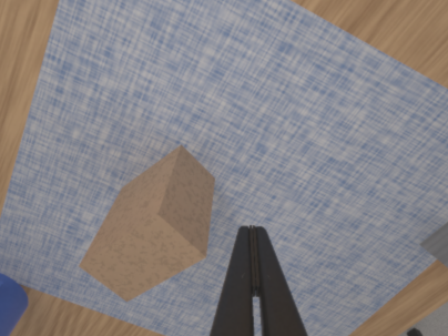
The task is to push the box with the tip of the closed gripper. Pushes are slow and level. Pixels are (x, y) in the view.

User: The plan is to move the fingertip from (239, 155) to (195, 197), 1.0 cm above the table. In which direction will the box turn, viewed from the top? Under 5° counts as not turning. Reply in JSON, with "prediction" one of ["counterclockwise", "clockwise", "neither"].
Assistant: {"prediction": "clockwise"}
